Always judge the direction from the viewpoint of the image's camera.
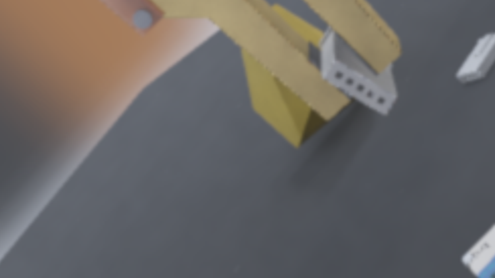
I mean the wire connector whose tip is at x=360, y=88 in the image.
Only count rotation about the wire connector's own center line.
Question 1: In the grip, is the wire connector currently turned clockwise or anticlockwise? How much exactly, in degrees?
Anticlockwise, 13°
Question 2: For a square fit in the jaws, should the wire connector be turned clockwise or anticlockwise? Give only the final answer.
Clockwise
